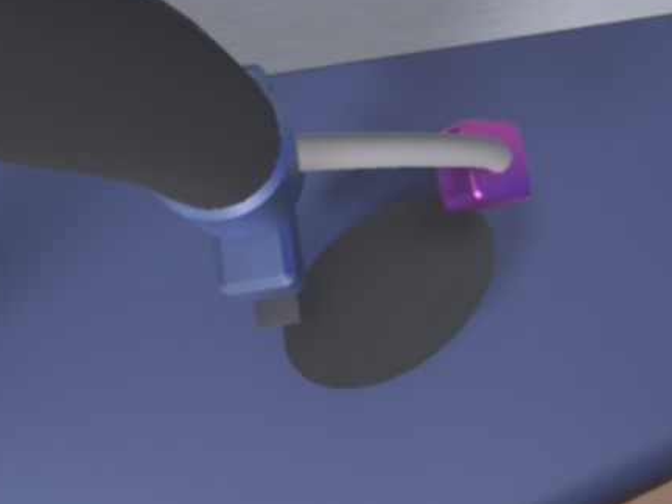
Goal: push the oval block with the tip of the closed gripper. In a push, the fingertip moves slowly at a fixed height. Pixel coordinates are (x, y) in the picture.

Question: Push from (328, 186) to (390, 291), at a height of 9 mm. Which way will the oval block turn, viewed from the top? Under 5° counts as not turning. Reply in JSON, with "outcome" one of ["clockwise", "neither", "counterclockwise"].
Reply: {"outcome": "neither"}
